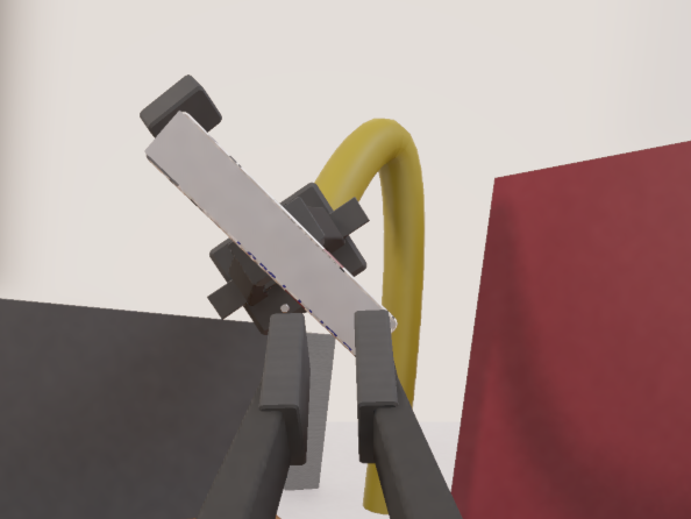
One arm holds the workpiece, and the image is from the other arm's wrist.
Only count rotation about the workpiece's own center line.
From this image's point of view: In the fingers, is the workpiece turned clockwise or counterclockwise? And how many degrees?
13 degrees counterclockwise
